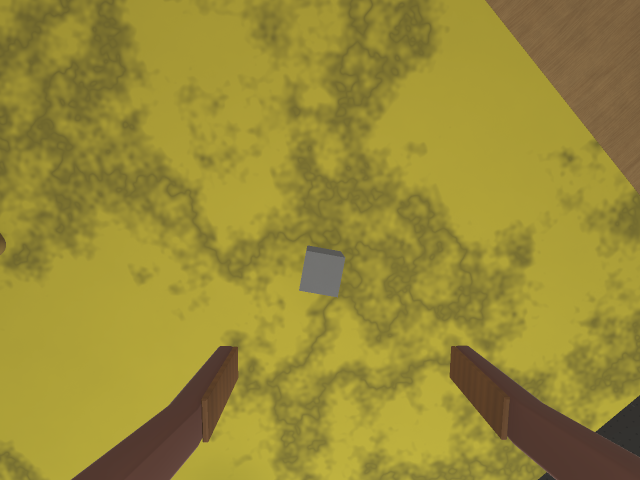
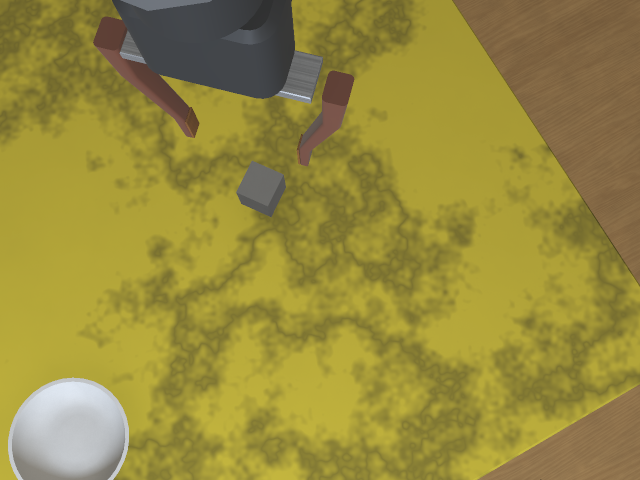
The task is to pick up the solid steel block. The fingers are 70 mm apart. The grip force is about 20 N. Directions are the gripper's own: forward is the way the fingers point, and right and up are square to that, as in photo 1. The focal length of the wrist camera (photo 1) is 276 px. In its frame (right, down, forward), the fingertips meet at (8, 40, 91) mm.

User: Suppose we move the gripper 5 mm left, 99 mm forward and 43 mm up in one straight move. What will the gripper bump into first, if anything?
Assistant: Nothing
